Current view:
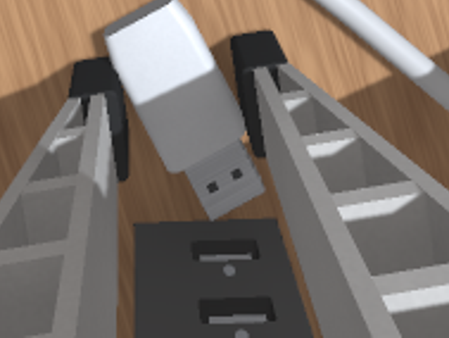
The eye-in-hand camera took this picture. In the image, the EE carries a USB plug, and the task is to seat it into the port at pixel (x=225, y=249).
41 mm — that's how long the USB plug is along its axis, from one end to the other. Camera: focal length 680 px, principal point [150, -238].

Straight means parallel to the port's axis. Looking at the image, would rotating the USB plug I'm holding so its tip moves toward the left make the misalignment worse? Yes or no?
No

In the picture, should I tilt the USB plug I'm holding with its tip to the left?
Yes

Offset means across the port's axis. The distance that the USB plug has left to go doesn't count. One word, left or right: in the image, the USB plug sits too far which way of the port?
right

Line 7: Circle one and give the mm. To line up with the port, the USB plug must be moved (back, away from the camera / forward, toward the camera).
Forward, toward the camera, 4.6 mm

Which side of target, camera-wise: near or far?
Far.
